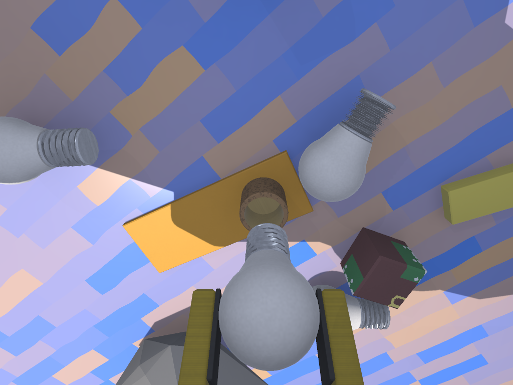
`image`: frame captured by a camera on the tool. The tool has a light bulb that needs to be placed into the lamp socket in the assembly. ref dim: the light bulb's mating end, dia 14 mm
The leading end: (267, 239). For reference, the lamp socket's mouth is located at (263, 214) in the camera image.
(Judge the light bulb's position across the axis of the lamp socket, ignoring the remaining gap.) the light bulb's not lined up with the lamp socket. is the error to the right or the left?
to the right
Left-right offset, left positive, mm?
-0.8 mm
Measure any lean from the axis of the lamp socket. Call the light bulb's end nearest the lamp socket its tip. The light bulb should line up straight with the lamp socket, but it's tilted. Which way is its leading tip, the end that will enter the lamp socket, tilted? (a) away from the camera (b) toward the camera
b
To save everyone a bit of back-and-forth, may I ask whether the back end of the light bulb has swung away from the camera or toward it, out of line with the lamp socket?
Away
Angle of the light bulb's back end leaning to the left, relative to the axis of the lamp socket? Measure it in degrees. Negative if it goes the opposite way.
1
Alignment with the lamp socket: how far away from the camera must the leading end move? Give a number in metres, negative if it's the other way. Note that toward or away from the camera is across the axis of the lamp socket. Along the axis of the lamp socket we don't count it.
0.0000
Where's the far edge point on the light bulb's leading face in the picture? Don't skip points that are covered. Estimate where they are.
(267, 254)
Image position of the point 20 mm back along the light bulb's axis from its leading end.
(268, 283)
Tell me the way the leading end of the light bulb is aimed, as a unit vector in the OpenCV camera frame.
[0.01, -0.47, 0.88]
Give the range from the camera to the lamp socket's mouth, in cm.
11.4 cm
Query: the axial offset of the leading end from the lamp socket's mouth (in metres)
0.0163
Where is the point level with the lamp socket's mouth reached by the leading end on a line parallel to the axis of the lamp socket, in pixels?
(266, 214)
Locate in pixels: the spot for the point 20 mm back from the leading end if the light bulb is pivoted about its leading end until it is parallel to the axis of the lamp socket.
(269, 280)
